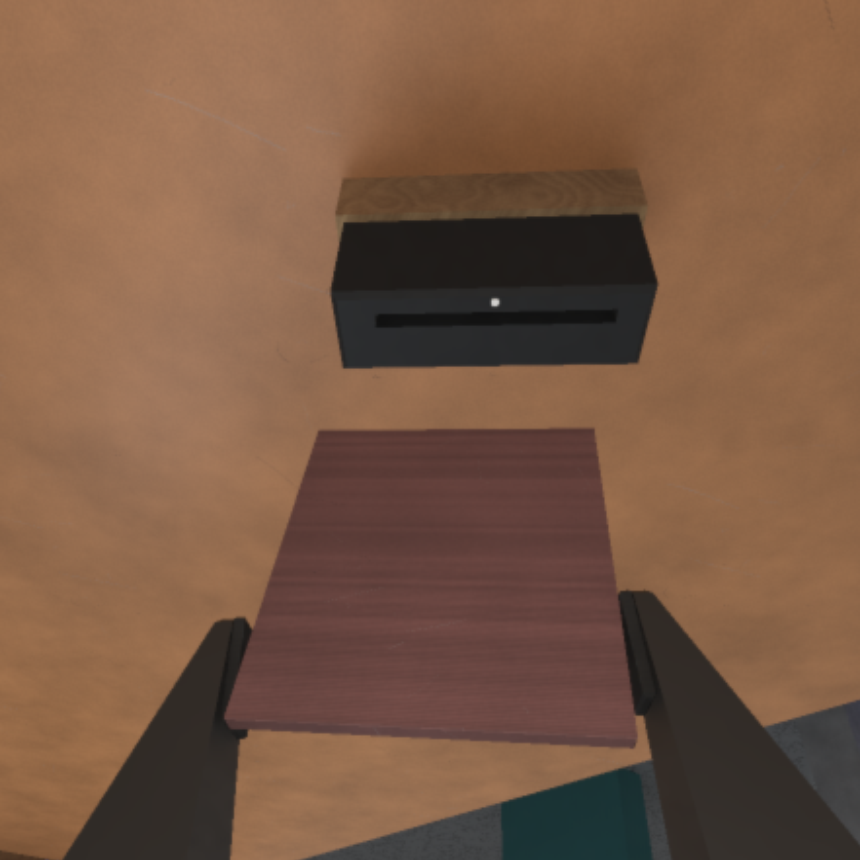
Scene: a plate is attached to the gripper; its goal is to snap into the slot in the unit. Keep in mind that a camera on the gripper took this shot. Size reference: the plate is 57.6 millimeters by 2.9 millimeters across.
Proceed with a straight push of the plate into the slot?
No. Swing the plate's rear end 2° to the right and 9° further from the camera, pivoting on its leading end. Roll it 2° clockwise, as seen from its rear end. Shift the plate 9.6 mm to the right. Then guide it straight in.
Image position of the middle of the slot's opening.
(494, 318)
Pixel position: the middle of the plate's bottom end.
(453, 434)
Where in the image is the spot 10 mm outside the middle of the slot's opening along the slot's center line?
(495, 344)
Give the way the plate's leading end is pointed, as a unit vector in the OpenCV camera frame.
[0.10, -0.71, 0.70]
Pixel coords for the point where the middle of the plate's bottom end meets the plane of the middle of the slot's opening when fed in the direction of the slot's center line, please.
(454, 320)
